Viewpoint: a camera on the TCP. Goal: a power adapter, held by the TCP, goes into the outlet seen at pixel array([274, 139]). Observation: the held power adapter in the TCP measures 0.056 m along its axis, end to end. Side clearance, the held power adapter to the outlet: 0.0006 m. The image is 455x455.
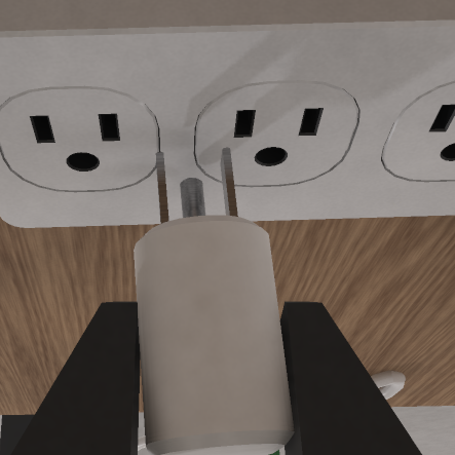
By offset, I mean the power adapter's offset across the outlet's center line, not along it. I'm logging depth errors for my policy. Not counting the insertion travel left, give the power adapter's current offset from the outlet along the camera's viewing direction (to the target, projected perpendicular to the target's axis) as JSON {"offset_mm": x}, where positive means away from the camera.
{"offset_mm": 2.6}
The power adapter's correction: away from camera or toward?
Toward the camera.
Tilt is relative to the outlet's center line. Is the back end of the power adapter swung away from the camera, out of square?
Yes
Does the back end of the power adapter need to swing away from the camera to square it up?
No
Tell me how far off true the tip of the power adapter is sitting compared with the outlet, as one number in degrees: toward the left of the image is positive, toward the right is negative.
2°
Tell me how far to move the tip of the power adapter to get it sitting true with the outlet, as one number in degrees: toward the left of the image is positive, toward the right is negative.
-2°
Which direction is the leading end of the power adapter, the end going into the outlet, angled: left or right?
left
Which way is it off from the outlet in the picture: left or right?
Left
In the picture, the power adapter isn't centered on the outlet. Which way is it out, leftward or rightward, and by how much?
Leftward, 16.9 mm
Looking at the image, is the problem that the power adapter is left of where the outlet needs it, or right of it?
It's left of it.
